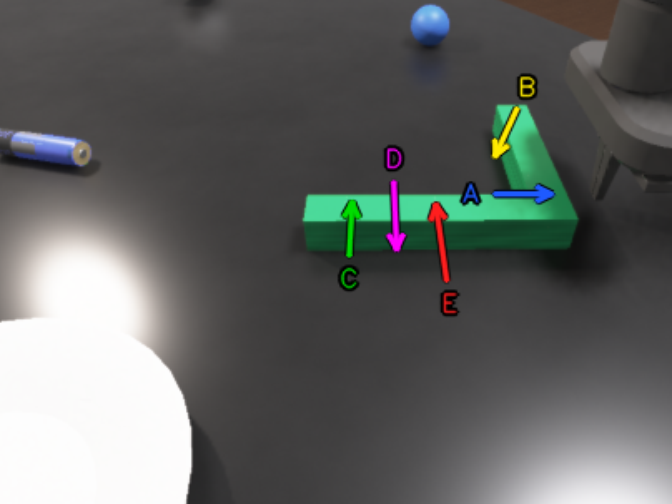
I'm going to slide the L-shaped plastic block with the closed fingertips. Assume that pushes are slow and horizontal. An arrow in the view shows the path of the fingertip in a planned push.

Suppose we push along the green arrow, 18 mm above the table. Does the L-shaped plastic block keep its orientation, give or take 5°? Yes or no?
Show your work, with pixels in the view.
The push goes from (349, 255) to (352, 202).
In the view, it goes mostly up.
The center of mass is at (478, 192). Projected to the push's height, it's at (479, 185).
The push's line passes left of the center of mass.
Pushing up, left of the center of mass, turns it clockwise.
Answer: No
